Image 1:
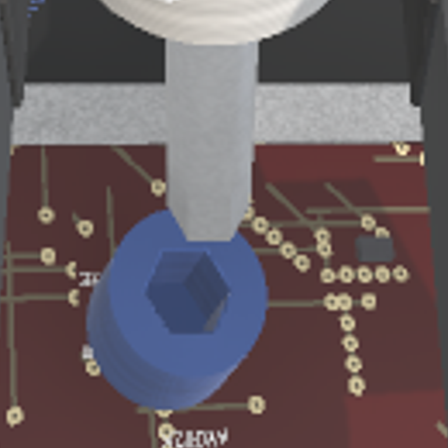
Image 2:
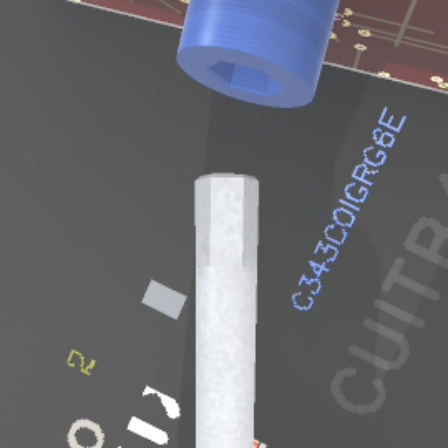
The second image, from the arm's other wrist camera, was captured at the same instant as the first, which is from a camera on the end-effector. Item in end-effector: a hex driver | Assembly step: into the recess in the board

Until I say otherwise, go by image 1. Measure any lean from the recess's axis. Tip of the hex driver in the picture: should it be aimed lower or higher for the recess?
higher

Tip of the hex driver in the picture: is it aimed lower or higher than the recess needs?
lower

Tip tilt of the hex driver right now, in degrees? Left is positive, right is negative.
-14°

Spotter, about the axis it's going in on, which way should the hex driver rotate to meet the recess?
Counterclockwise

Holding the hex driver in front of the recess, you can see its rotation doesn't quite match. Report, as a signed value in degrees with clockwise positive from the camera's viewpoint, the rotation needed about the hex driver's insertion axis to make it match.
-7 degrees

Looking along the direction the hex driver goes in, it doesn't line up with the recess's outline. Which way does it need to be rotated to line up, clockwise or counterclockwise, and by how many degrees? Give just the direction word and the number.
counterclockwise 7

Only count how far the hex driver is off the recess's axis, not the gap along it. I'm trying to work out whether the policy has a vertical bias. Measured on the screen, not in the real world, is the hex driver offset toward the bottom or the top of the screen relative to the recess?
Top

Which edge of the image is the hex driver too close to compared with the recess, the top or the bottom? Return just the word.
top

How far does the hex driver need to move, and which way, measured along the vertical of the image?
4.0 mm toward the bottom
